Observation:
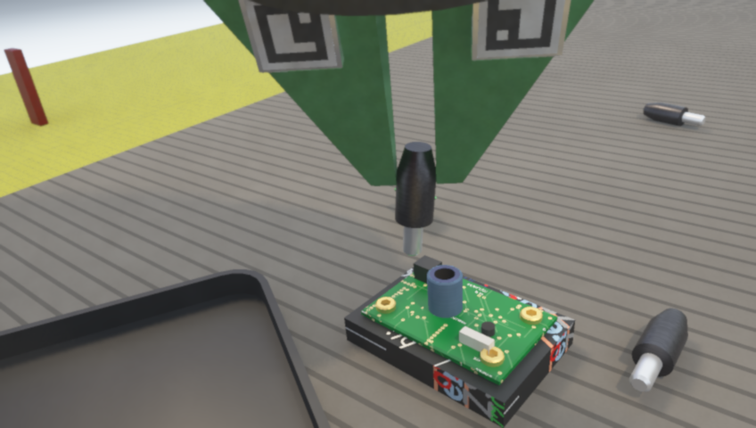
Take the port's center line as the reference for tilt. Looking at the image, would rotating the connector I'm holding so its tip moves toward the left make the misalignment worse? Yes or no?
Yes
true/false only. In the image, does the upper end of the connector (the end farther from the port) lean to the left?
false
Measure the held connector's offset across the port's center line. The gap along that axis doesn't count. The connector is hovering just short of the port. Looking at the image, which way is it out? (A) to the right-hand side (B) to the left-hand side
B
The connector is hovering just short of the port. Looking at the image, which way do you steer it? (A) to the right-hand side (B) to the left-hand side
A
